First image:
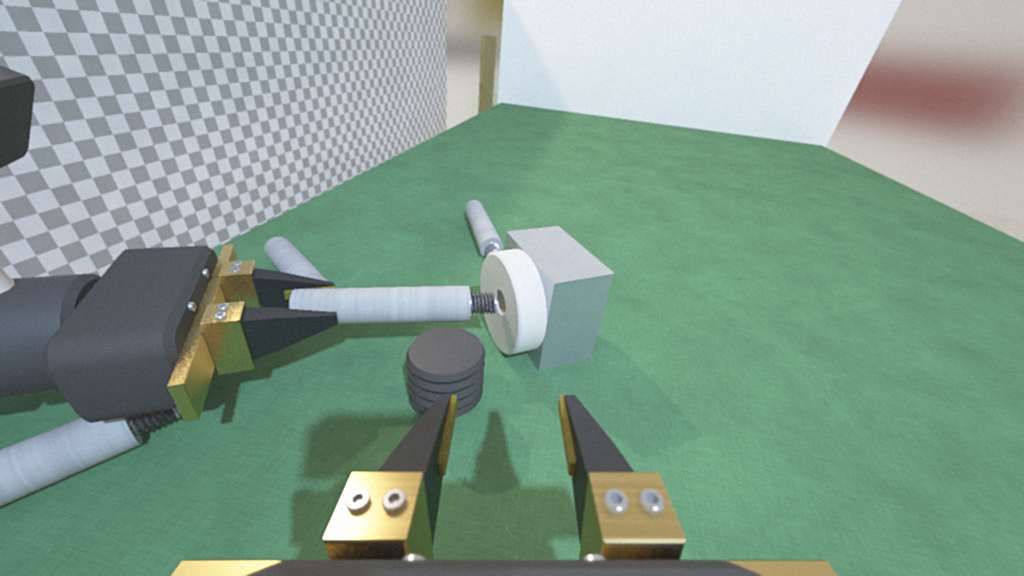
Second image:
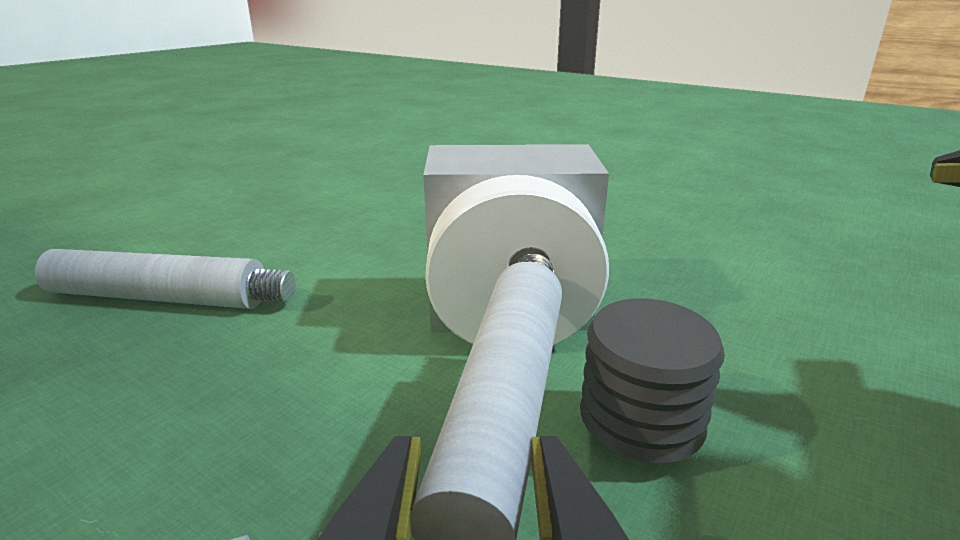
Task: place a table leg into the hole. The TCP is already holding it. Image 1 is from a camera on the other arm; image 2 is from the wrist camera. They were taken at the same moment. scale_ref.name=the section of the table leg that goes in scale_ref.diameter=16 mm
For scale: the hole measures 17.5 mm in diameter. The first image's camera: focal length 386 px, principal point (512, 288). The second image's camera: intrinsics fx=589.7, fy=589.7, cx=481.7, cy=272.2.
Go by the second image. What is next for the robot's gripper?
Swing the table leg's back end 12° to the right and 4° away from the viewer, pivoting on its leading end. Shift the table leg 1 mm to the left and 1 mm away from the viewer. Then push it straight in.
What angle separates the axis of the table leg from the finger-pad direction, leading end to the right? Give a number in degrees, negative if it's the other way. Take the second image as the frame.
+11
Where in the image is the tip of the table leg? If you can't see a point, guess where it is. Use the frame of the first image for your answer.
(494, 303)
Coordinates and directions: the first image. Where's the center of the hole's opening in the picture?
(500, 302)
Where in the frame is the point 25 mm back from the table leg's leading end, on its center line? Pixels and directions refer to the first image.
(459, 303)
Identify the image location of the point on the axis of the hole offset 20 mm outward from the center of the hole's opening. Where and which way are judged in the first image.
(473, 307)
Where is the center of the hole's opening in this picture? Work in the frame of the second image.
(530, 268)
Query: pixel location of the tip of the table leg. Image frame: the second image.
(534, 271)
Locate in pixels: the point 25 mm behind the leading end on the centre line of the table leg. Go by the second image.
(526, 300)
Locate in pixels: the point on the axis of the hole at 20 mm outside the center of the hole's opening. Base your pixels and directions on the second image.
(535, 292)
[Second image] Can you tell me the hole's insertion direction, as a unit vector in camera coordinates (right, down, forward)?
[-0.02, -0.45, 0.89]
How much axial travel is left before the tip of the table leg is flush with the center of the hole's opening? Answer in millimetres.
5 mm
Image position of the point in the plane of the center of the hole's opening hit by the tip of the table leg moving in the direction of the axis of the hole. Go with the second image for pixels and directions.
(533, 265)
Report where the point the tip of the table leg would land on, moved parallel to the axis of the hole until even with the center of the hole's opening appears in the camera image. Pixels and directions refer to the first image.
(501, 301)
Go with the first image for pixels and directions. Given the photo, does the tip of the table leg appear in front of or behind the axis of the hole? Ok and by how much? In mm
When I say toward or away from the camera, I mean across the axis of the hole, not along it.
2 mm in front
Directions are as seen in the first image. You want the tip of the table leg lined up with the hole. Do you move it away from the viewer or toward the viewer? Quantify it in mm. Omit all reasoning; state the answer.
2 mm away
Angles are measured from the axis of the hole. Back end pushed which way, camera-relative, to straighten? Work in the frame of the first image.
Toward the camera.
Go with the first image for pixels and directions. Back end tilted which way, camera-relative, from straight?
Away from the camera.
